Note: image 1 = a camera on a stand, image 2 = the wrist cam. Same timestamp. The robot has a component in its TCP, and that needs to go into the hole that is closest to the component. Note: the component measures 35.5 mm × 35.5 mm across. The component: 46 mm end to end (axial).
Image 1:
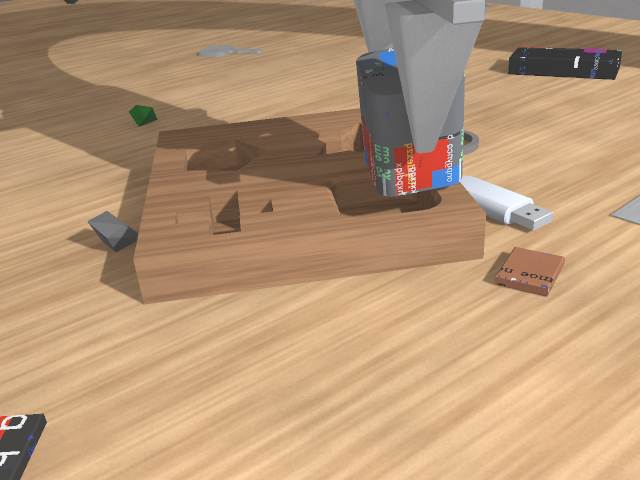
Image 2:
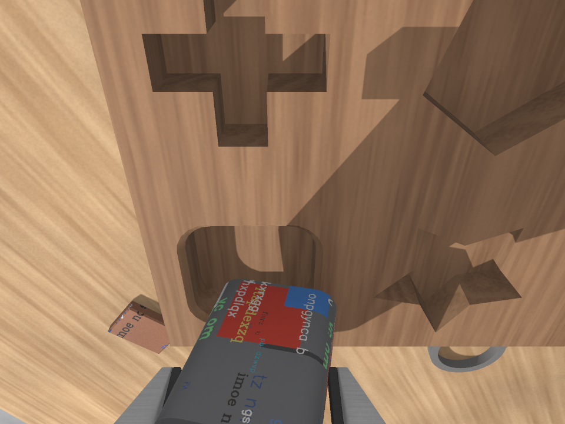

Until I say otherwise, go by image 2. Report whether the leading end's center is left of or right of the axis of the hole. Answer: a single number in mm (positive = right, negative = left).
9.1
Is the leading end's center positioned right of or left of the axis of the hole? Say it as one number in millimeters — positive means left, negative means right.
-9.1
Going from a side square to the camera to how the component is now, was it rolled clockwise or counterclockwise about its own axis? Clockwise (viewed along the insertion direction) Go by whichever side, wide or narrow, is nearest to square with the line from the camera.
counterclockwise
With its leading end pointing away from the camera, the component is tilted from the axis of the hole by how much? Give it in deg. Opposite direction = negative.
4
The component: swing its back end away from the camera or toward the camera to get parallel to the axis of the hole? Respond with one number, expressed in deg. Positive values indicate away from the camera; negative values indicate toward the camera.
4
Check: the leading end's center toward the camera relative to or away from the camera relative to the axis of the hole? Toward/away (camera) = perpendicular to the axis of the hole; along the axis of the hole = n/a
away
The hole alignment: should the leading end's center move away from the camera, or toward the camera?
toward
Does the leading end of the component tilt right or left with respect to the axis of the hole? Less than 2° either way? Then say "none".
right
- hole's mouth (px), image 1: [381, 191]
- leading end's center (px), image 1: [412, 166]
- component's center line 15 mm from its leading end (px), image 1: [410, 136]
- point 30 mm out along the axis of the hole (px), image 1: [379, 121]
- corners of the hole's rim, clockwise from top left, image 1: [327, 178], [415, 167], [442, 205], [343, 218]
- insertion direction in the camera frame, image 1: [0.08, 0.87, 0.49]
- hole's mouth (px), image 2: [251, 280]
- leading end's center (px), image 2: [278, 326]
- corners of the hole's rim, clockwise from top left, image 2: [179, 230], [317, 230], [312, 321], [196, 321]
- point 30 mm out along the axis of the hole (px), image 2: [244, 365]
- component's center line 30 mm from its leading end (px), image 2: [253, 411]
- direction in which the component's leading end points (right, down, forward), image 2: [0.21, -0.50, 0.84]
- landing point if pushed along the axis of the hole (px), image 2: [278, 312]
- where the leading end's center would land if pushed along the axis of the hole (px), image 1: [412, 179]
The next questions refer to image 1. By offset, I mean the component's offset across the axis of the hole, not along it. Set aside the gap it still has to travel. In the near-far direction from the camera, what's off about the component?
It's too far from the camera.
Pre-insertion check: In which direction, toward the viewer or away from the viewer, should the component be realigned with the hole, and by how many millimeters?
Toward the viewer, 11.5 mm
